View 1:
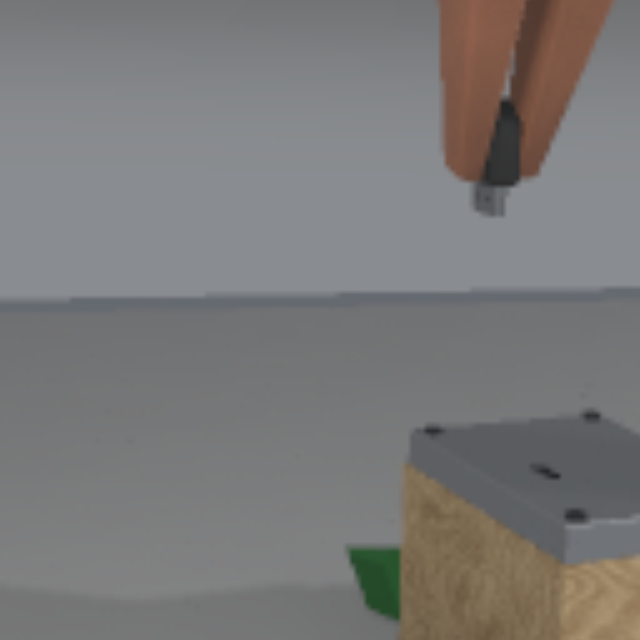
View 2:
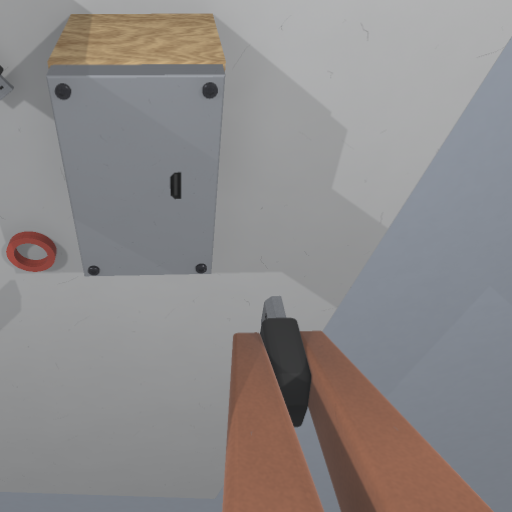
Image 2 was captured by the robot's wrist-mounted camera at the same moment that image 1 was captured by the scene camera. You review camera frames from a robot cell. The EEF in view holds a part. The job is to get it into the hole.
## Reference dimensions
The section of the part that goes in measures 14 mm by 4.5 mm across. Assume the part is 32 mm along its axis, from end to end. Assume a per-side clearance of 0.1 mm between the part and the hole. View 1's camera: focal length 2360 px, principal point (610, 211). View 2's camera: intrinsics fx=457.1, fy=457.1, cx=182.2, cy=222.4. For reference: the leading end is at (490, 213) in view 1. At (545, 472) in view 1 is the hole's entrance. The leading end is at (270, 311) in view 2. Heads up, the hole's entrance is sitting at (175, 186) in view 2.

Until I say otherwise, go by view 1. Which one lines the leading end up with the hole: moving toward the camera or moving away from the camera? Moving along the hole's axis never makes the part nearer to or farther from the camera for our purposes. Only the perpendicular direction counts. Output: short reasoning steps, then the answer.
View 1: leading end at (490, 213), hole at (545, 472)
View 2: leading end at (270, 311), hole at (175, 186)
Let g be the gap along the axis, d the offset away from view 1's camera, and s the offset to the right in view 1
s ≈ -18.2 mm
In view 1 it looks 69.2 mm out along the axis: 0.96 g + 0.27 d = 69.2
In view 2 it looks 37.5 mm out along the axis: 0.59 g + 0.71 d - 0.38 s = 37.5
Solving: g = 78.3 mm, d = -22.0 mm
Answer: away
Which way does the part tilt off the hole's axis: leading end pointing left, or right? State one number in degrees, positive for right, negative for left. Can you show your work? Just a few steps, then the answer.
Leading end at (490, 213)
20 mm back along its center line: (493, 140)
If it were straight, that would be at (492, 140)
The difference has a component of 0.4 px right
At about 3.67 px/mm, that's 0.4 / 3.67 = 0.1 mm
Its back end leans asin(0.1 / 20) = 0° that way
Answer: 0
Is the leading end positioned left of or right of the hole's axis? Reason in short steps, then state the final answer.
Leading end at (490, 213), hole at (545, 472)
Gap along the axis ≈ 77.8 mm
Pushed straight in, it lands at (480, 490)
Its miss has a component of 64.3 px left
Scale that way ≈ 3.53 px/mm
Offset = 64.3 / 3.53 = 18.2 mm
Answer: left
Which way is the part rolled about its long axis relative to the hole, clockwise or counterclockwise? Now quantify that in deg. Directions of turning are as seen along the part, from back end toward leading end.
counterclockwise, 1 degree
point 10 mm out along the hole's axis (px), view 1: (547, 438)
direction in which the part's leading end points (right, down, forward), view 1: [-0.05, 0.99, 0.15]
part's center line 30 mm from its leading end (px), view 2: (291, 409)
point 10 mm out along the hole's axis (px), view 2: (176, 200)
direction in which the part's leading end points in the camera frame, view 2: [-0.03, -0.65, 0.76]
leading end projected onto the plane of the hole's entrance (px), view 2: (236, 163)
